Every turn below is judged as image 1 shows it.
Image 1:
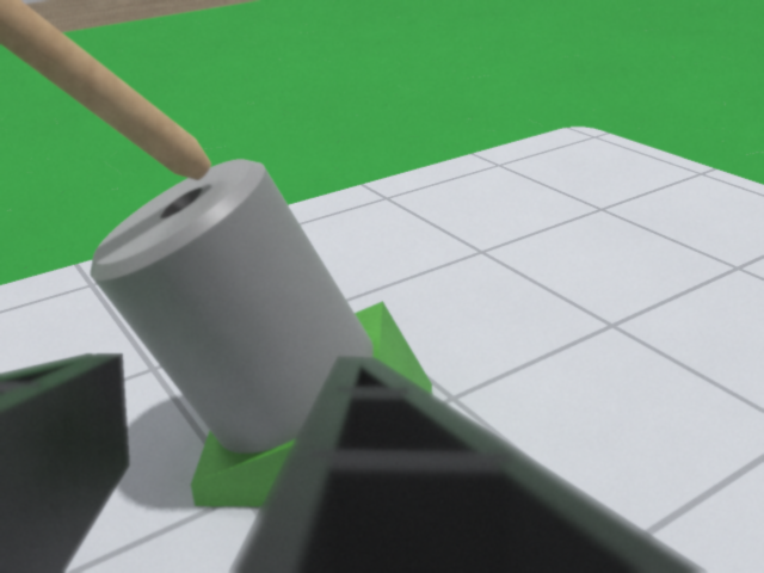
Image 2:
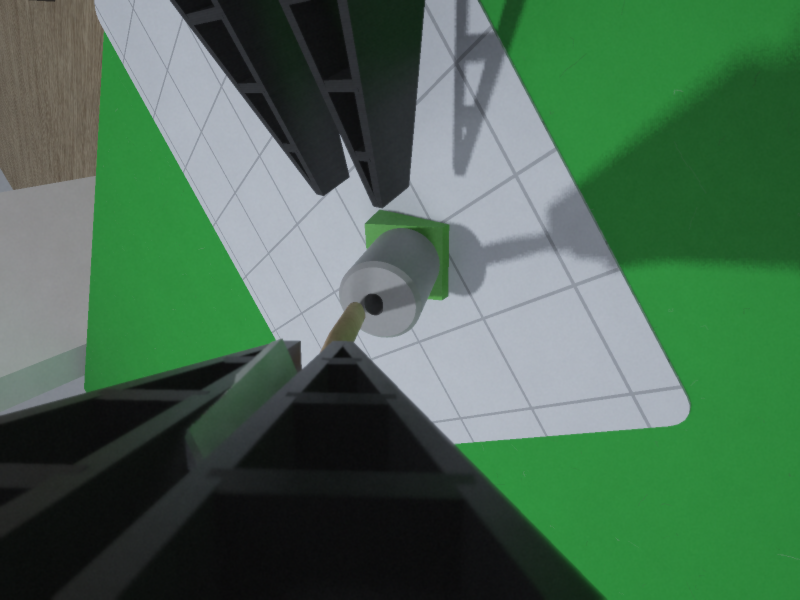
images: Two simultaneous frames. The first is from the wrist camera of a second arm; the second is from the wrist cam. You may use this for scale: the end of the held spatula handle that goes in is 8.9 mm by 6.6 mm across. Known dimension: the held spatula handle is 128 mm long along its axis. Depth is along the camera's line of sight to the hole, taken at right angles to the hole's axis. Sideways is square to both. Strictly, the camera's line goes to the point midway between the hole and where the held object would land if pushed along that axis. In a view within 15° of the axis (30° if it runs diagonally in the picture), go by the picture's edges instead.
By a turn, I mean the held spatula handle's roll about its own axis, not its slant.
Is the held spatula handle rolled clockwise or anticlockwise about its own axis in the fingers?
Anticlockwise
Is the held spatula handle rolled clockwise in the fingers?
No
